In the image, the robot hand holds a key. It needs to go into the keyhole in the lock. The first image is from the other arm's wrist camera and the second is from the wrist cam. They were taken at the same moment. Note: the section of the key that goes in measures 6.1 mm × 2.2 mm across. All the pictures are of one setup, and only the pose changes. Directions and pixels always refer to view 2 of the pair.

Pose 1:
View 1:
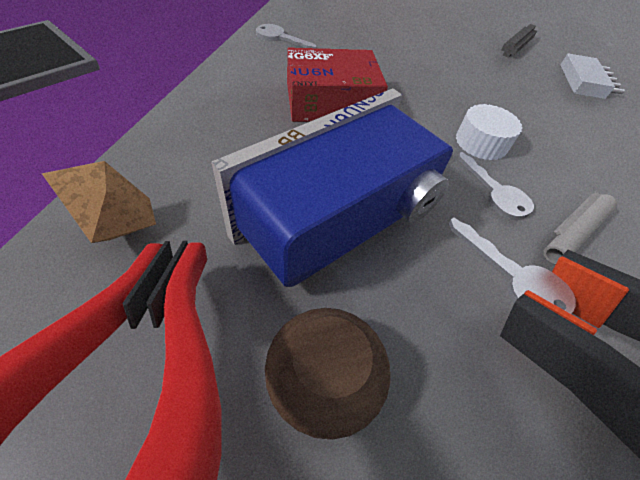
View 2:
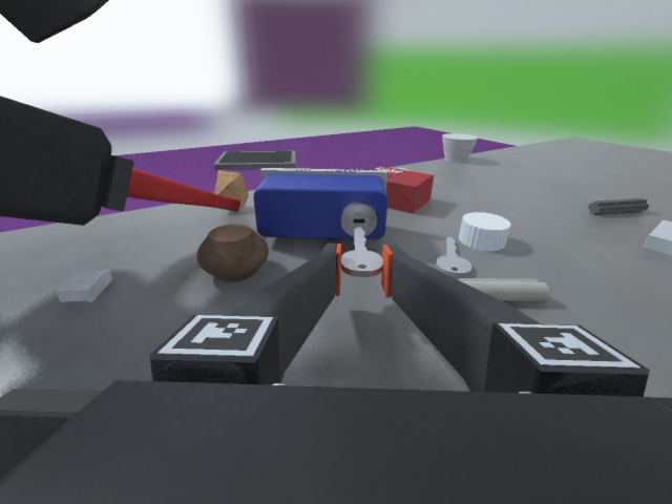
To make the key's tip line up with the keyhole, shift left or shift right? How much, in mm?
0.0 mm

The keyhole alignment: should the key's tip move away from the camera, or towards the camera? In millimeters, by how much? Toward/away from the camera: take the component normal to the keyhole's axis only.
0.0 mm

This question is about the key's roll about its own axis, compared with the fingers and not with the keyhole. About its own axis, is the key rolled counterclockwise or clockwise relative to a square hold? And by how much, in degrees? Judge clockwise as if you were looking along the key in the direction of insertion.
0.0 degrees
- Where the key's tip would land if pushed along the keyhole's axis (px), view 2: (359, 221)
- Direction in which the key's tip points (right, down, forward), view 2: [0.03, -0.47, 0.88]

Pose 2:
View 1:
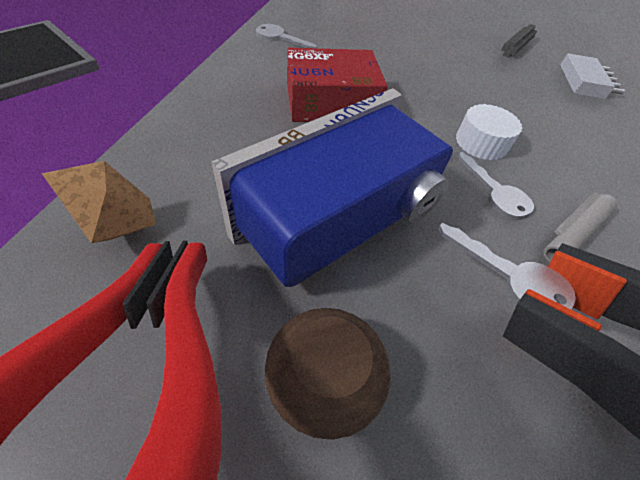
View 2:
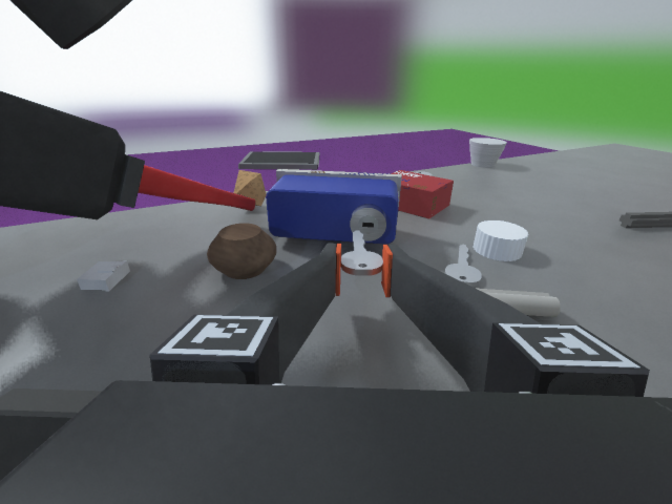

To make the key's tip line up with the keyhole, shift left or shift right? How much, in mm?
Right, 5.4 mm

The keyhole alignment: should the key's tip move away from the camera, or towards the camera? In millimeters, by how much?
Towards, 0.9 mm

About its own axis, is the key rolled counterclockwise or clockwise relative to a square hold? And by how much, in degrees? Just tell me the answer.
Counterclockwise, 0.4 degrees
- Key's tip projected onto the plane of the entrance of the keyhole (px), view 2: (359, 224)
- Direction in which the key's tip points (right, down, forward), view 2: [0.00, -0.42, 0.91]

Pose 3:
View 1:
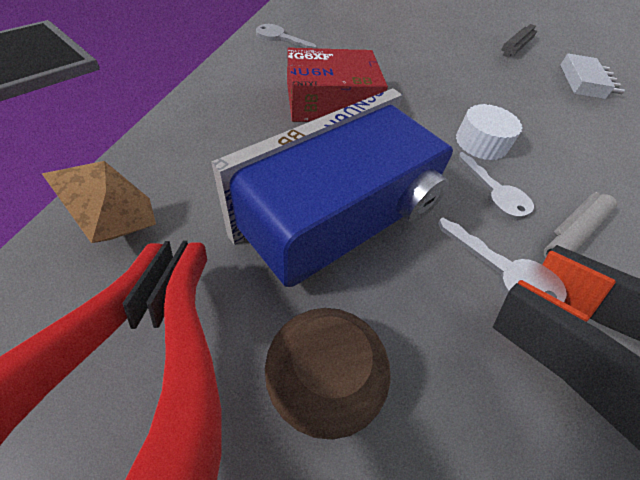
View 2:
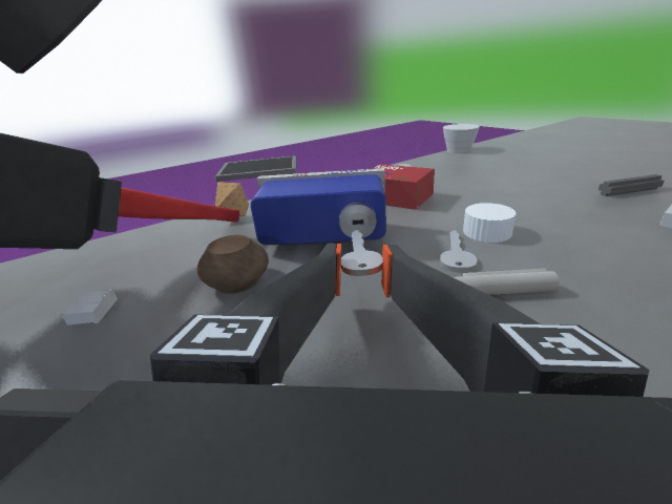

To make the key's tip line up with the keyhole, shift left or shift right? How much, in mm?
Right, 1.0 mm

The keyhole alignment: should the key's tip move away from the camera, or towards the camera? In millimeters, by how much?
Towards, 2.8 mm

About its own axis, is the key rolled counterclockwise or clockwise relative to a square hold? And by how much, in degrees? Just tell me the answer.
Counterclockwise, 5.6 degrees
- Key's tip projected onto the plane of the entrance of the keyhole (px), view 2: (356, 226)
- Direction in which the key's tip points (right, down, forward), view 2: [-0.01, -0.42, 0.91]

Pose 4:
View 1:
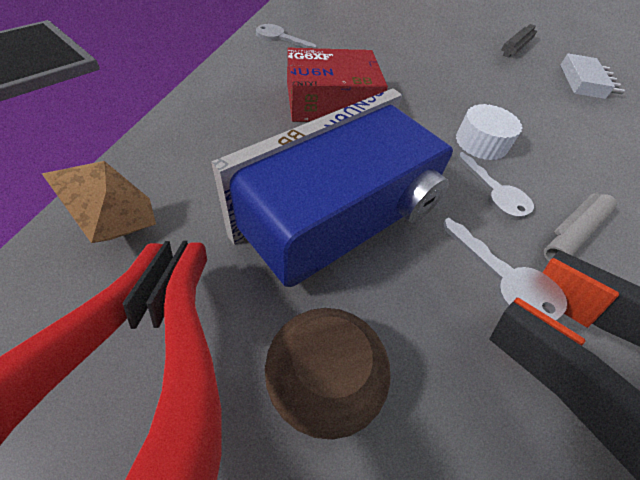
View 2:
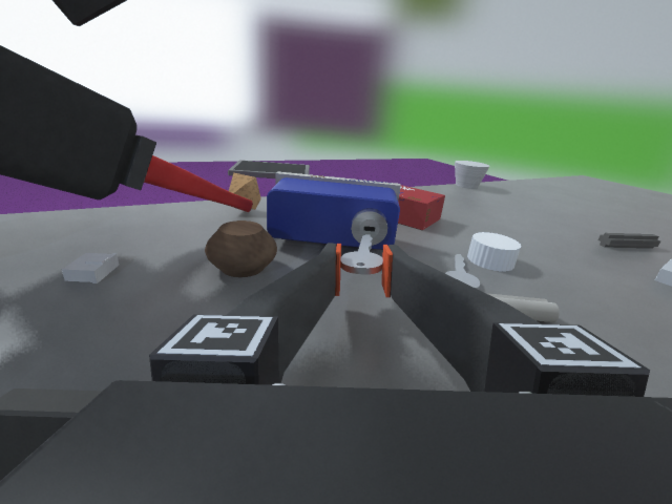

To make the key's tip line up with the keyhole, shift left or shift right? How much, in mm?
Right, 0.8 mm

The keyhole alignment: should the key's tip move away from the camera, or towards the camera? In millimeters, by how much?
Towards, 1.0 mm

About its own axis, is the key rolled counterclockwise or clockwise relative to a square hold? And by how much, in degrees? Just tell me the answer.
Clockwise, 0.4 degrees
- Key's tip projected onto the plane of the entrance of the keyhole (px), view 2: (368, 230)
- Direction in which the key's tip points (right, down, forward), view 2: [0.16, -0.36, 0.92]
